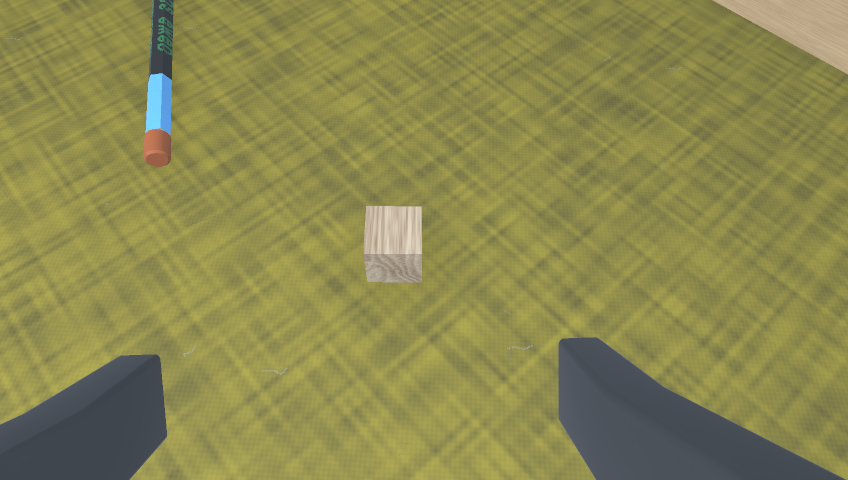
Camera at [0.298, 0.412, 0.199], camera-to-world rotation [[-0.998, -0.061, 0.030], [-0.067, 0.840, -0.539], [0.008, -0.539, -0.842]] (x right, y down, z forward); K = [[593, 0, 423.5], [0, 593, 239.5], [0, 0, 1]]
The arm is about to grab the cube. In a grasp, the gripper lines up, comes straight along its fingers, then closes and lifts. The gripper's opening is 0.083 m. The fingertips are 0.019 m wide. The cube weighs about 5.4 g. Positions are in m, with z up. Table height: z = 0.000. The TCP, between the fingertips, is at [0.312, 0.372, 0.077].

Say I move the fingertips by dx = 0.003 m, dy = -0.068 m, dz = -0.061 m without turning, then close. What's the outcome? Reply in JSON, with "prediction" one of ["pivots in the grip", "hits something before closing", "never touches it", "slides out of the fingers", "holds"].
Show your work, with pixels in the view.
Open fingertips: [276, 264] and [507, 256]
Their height above the table: 0.016 m
Way in: clear.
The fingers overlap it by 0.004 m from their tips.
Width at the pads: 0.020 m
Once gripped, the pads press on it head-on.
Weight: about 5.4 g
Center of mass: [394, 244]
The pads can hold that.
Answer: {"prediction": "holds"}
